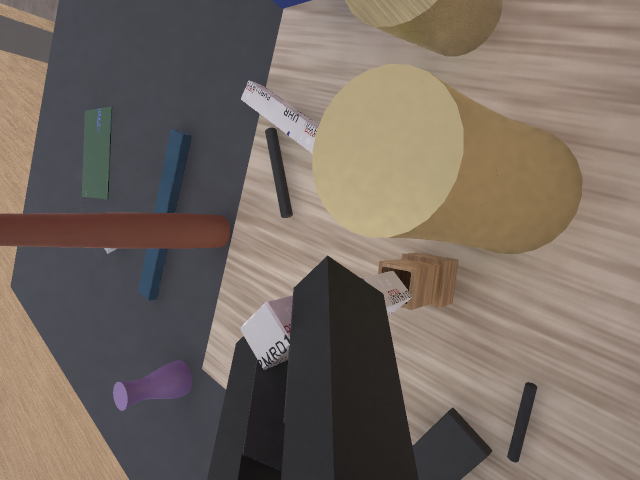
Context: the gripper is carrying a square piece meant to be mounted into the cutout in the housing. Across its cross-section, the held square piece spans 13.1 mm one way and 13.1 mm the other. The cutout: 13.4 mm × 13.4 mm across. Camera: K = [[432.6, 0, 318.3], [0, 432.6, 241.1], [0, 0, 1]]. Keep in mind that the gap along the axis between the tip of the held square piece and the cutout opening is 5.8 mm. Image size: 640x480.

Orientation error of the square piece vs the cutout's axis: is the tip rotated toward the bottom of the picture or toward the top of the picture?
Up
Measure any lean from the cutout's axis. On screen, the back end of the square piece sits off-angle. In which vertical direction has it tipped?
Down
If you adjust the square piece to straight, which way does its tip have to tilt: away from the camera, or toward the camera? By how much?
Toward the camera, 3 degrees
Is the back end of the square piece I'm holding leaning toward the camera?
Yes.
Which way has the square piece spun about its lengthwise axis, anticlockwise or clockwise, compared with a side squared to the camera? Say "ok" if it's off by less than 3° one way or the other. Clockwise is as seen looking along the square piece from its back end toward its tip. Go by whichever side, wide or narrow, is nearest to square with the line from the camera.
Anticlockwise
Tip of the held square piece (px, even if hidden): (391, 292)
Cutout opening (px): (394, 285)
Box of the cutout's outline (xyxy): [378, 266, 411, 304]
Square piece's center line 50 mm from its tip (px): (321, 316)
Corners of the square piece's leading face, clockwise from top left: (372, 289), (393, 271), (411, 296), (390, 313)
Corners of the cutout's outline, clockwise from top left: (382, 266), (411, 271), (407, 304), (378, 297)
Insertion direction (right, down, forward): [0.62, -0.01, 0.79]
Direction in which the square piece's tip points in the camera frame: [0.57, -0.05, 0.82]
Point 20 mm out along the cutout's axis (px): (368, 290)
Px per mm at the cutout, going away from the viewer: 2.2
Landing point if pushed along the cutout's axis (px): (398, 291)
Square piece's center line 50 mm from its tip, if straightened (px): (312, 310)
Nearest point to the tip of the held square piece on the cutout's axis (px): (387, 286)
